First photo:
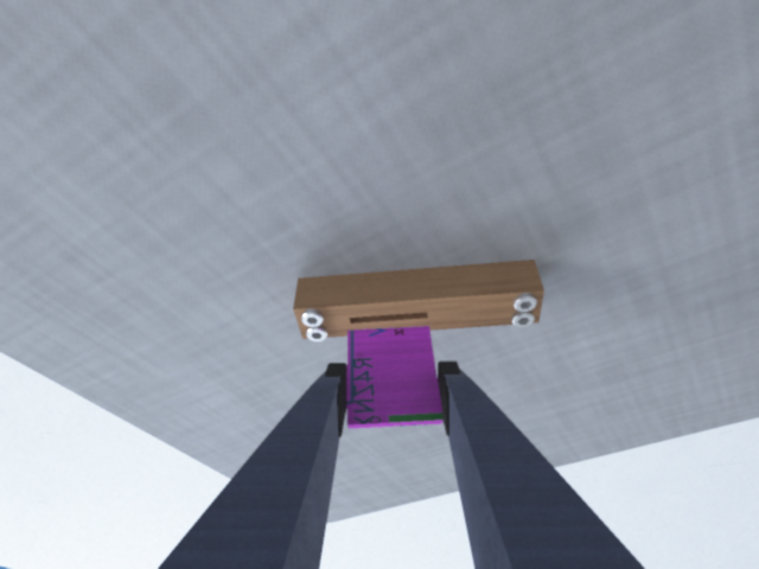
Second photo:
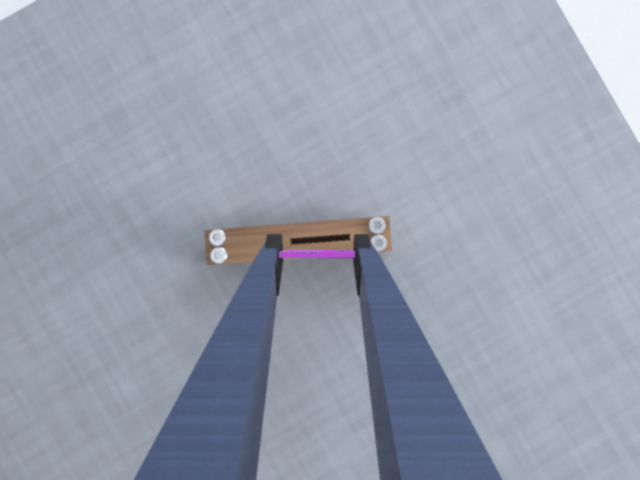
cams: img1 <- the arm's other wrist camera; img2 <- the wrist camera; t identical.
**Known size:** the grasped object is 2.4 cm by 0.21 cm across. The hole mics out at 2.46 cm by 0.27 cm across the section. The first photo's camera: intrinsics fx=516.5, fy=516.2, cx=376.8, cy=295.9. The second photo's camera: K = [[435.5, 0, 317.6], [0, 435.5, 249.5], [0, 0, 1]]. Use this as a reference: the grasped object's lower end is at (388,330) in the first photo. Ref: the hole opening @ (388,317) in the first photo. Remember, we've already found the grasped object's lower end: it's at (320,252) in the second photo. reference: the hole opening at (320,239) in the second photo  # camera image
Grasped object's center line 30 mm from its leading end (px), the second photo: (317,254)
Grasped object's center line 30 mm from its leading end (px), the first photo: (394,417)

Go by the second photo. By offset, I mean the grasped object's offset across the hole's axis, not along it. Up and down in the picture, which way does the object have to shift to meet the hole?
Up

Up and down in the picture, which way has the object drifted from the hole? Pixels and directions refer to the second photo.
Down
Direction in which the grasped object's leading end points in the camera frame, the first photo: [-0.04, -0.69, 0.73]
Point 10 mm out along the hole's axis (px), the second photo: (320,238)

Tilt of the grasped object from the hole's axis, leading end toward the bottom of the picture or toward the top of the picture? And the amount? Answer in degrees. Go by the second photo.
Up, 1.9 degrees
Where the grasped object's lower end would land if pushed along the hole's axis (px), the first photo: (388,305)
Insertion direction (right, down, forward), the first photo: [0.00, -0.71, 0.70]
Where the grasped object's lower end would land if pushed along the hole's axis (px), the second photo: (320,252)

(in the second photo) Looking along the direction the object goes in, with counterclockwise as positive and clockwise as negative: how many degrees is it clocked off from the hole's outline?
-4.4°

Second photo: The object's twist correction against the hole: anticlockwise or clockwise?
The twist correction is anticlockwise.
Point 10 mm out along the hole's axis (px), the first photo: (388,342)
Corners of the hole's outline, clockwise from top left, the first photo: (349,317), (427,312), (427,318), (350,323)
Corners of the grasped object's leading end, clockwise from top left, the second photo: (289,249), (351,249), (351,255), (289,255)
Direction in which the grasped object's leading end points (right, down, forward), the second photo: [0.04, -0.02, 1.00]

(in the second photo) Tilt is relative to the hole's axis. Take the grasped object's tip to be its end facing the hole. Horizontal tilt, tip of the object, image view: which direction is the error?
Right

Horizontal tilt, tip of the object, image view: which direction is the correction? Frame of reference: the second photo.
Left
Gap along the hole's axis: 9.8 mm

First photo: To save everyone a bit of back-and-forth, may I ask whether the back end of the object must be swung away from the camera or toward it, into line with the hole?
Away

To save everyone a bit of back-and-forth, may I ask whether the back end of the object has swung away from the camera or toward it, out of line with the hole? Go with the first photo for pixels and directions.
Toward
